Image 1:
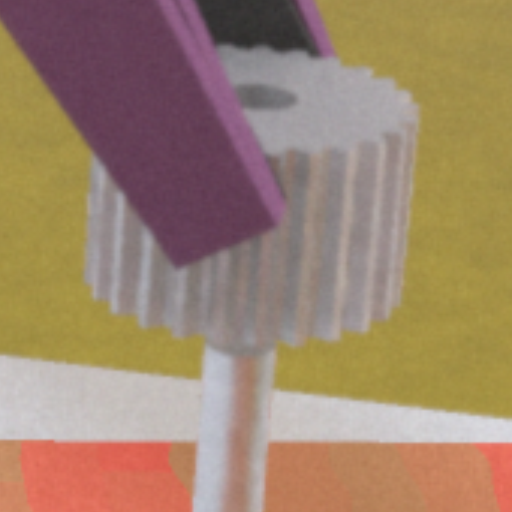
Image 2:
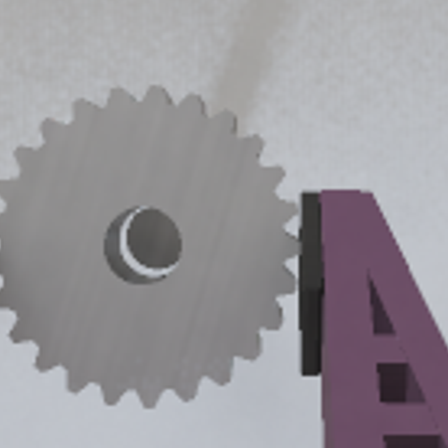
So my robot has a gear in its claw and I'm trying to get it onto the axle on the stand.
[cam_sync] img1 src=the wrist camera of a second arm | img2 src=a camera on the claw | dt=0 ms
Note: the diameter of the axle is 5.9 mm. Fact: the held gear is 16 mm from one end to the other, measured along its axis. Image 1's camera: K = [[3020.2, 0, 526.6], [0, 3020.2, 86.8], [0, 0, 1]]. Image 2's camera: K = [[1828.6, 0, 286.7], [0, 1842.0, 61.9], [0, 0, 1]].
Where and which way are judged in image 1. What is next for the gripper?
It's lined up and straight, so guide it straight on.
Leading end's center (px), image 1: (243, 281)
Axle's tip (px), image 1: (240, 342)
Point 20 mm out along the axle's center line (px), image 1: (258, 115)
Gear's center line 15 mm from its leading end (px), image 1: (257, 110)
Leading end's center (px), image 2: (154, 240)
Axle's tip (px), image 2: (157, 237)
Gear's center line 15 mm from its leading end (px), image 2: (143, 245)
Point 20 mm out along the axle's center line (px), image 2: (144, 243)
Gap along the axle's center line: 5.4 mm
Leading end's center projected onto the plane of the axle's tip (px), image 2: (157, 239)
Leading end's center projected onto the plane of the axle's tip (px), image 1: (238, 342)
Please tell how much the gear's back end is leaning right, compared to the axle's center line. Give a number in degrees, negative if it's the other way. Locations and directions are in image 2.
0
